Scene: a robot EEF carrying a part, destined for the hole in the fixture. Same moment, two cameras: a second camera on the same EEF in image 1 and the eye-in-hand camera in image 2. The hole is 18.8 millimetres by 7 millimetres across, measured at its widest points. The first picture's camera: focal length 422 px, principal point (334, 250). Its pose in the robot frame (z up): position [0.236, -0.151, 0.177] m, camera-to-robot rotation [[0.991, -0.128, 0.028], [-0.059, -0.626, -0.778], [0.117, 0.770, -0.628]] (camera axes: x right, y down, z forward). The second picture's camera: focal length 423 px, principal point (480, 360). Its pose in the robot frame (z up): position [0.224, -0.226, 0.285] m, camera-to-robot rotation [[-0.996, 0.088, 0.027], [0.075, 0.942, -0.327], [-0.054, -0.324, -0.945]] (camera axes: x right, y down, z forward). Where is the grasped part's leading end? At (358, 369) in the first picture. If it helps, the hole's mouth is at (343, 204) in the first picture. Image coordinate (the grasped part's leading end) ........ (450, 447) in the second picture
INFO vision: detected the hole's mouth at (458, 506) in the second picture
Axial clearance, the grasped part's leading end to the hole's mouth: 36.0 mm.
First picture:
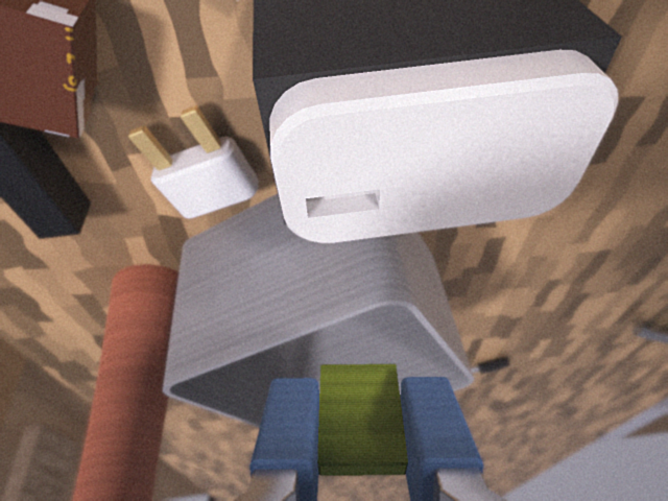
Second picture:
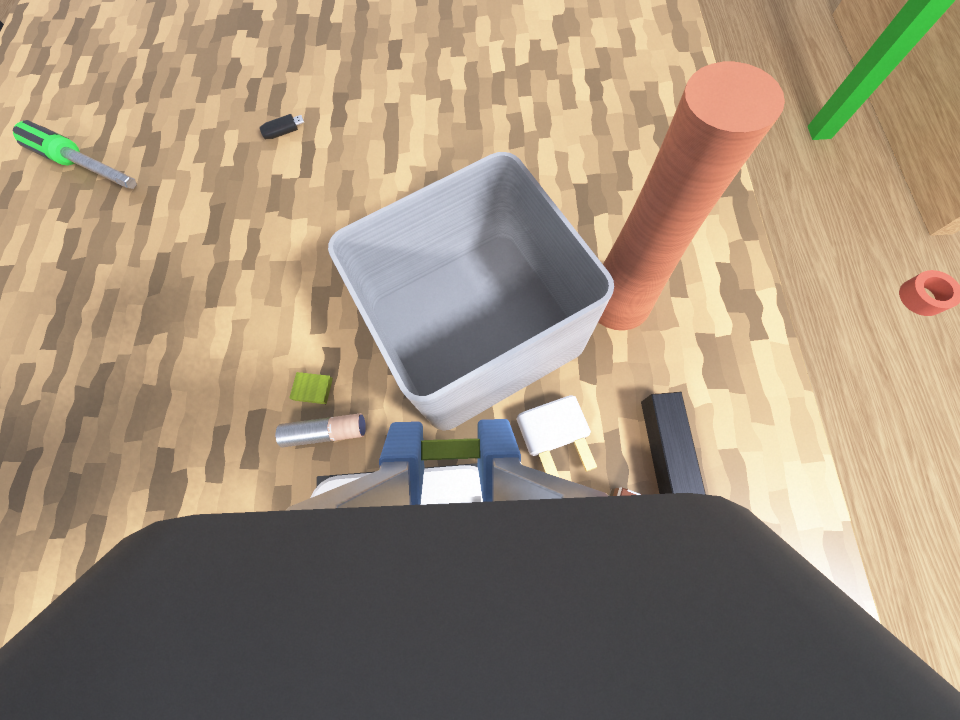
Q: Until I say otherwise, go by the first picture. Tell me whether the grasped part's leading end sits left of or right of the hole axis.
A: left
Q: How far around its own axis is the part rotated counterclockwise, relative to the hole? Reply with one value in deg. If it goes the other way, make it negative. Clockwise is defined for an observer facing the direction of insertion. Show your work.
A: Across its leading end, its midline runs from (323, 370) to (393, 369)
Matched to the hole, that would run from (323, 371) to (393, 368)
So it's rolled about 2° clockwise
Final answer: -2
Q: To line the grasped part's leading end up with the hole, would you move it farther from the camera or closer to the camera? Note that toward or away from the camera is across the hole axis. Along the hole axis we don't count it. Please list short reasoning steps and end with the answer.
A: Leading end at (358, 369), hole at (343, 204)
Gap along the axis ≈ 36.0 mm
Pushed straight in, it lands at (339, 252)
Its miss has a component of 46.6 px farther from the camera
Scale that way ≈ 2.44 px/mm
Offset = 46.6 / 2.44 = 19.1 mm
Final answer: closer
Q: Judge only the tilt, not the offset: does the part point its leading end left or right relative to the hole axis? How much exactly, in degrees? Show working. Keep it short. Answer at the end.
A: Leading end at (358, 369)
20 mm back along its center line: (362, 457)
If it were straight, that would be at (372, 461)
The difference has a component of 9.7 px left
At about 4.91 px/mm, that's 9.7 / 4.91 = 2.0 mm
Its back end leans asin(2.0 / 20) = 6° that way, so its leading end points right
Final answer: right, 6°
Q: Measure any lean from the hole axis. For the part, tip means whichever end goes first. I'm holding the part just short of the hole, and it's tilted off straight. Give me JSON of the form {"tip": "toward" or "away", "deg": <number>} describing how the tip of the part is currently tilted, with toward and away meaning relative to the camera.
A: {"tip": "away", "deg": 10}
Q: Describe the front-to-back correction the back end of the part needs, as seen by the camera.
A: Leaning away from the camera
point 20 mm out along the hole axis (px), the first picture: (354, 266)
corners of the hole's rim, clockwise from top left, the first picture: (304, 198), (380, 189), (379, 209), (307, 218)
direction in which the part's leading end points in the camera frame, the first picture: [0.00, -0.67, 0.74]
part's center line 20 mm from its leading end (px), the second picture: (450, 449)
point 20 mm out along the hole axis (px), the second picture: (453, 506)
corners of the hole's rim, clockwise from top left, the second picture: (435, 498), (480, 495), (482, 513), (436, 516)
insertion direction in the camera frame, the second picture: [0.05, 0.32, 0.94]
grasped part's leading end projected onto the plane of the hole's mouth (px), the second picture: (460, 458)
